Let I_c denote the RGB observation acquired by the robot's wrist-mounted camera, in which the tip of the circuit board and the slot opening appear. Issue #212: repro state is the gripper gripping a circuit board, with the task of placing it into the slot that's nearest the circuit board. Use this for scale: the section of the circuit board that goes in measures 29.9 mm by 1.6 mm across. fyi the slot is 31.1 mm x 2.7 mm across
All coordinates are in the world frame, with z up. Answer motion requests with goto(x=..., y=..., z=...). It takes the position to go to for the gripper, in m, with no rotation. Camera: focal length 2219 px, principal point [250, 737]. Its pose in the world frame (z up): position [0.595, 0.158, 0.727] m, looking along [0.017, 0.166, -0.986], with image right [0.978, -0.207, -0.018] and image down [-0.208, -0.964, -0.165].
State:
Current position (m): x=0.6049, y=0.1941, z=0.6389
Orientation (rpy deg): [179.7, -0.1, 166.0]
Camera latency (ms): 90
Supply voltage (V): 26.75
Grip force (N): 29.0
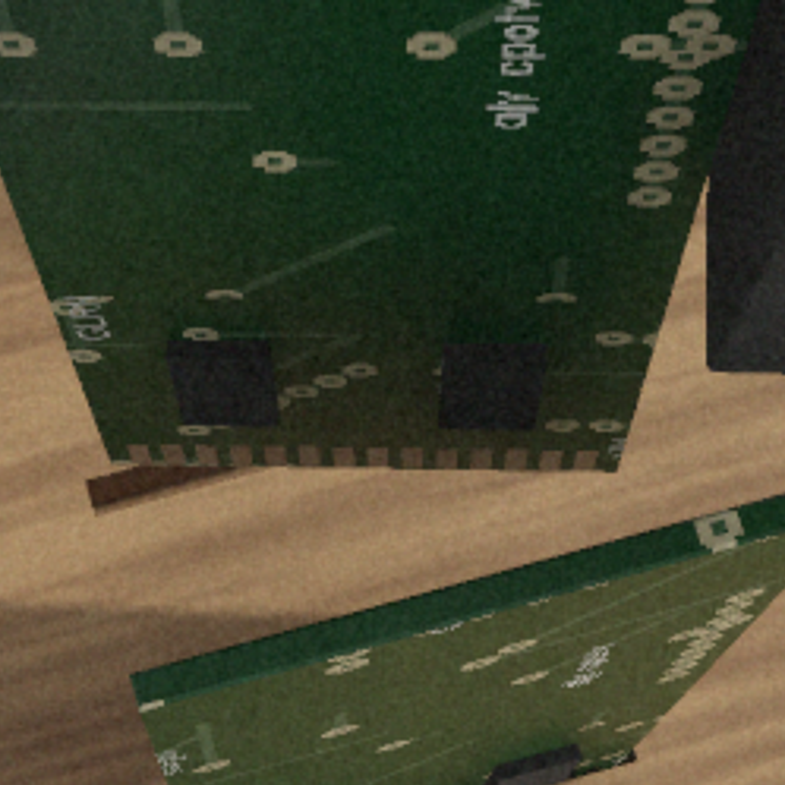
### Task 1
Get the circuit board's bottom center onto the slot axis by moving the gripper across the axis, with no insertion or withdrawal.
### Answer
goto(x=0.6033, y=0.2024, z=0.6389)
